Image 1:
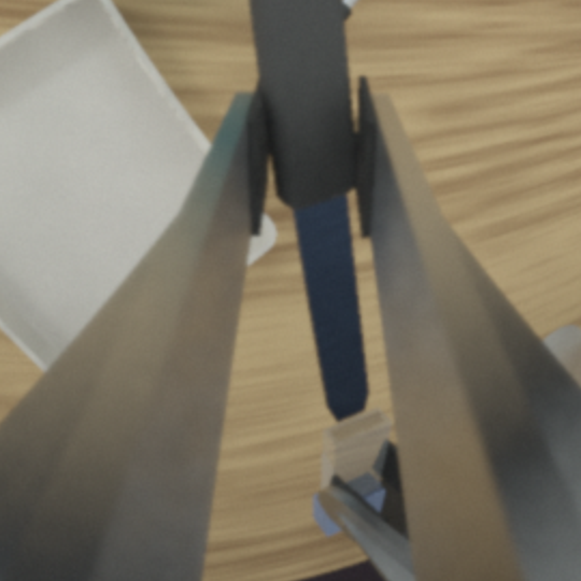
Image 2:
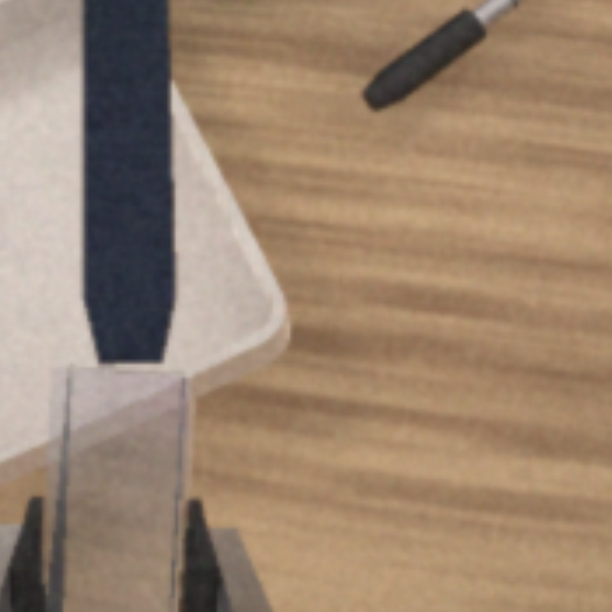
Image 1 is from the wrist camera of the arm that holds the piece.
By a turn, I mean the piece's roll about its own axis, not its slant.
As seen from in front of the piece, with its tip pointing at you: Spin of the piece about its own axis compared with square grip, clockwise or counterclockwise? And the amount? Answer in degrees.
clockwise, 26 degrees
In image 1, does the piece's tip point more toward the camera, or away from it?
away
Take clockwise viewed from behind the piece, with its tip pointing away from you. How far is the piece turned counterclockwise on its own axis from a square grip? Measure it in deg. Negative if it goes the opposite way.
26
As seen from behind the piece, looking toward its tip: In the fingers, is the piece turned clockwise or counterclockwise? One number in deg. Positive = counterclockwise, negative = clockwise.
26
